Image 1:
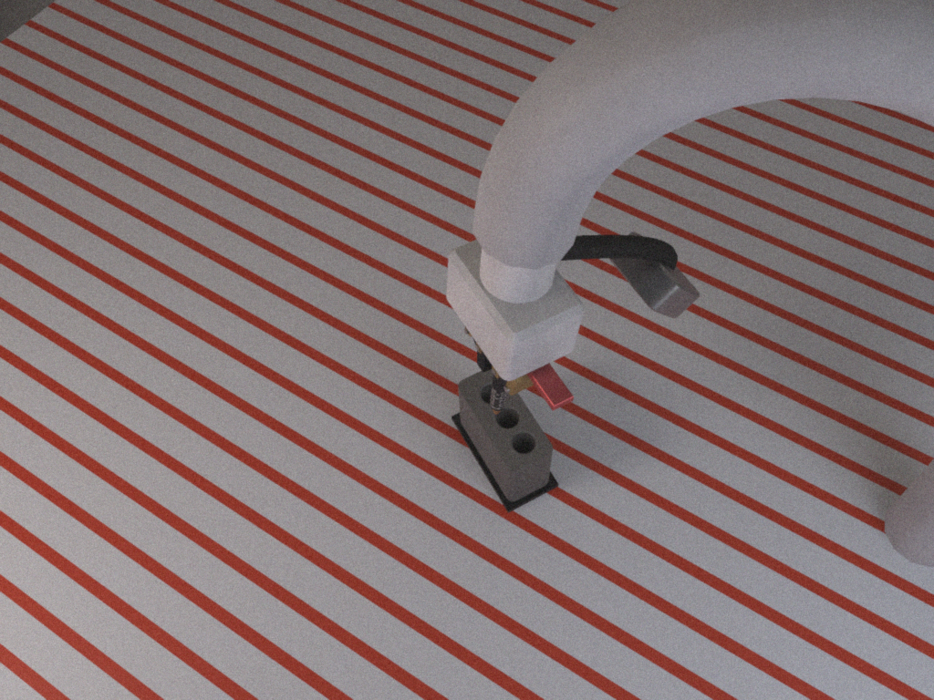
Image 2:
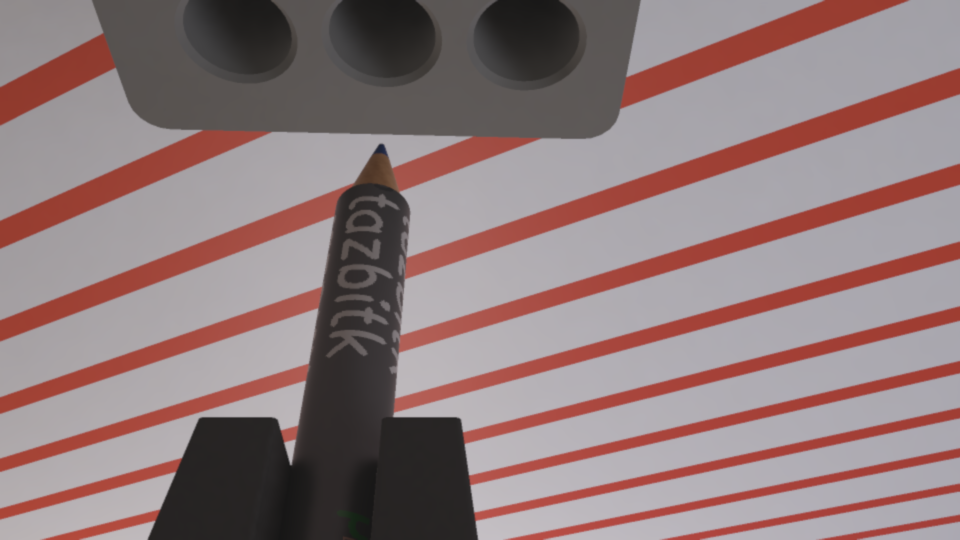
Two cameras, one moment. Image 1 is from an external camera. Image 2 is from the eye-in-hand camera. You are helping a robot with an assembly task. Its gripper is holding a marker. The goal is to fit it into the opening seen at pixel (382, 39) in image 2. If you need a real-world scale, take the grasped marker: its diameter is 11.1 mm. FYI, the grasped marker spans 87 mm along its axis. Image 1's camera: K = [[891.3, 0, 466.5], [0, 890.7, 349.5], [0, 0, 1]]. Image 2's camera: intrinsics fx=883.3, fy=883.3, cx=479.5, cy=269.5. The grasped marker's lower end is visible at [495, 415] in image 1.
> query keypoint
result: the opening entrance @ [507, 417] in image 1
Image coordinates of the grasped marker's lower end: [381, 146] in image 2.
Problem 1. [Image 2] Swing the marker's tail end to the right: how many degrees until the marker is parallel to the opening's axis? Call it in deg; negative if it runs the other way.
1

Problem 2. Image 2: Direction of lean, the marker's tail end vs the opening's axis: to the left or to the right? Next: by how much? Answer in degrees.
1° left

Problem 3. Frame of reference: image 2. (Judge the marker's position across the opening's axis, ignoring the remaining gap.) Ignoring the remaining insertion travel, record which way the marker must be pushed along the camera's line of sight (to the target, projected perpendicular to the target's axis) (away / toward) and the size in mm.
Toward, 10.4 mm

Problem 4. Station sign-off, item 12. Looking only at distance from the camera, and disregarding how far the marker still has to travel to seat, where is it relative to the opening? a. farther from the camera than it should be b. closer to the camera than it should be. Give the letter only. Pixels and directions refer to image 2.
a
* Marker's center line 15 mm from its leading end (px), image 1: [497, 405]
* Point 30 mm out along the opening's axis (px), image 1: [508, 398]
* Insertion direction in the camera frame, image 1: [0.03, 0.52, 0.85]
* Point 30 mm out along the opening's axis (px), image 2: [365, 167]
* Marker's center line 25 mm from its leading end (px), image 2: [367, 254]
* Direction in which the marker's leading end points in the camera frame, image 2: [0.00, -0.71, 0.70]
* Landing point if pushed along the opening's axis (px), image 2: [387, 90]
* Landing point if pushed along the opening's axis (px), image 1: [495, 423]

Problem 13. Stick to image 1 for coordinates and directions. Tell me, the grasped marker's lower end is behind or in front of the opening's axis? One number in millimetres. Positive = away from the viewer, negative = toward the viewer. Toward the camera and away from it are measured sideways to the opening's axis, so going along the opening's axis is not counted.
-5.7

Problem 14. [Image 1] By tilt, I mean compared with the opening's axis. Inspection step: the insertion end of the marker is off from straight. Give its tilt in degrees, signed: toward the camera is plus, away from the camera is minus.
2°

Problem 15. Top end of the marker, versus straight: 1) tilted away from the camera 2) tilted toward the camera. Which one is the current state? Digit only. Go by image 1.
1
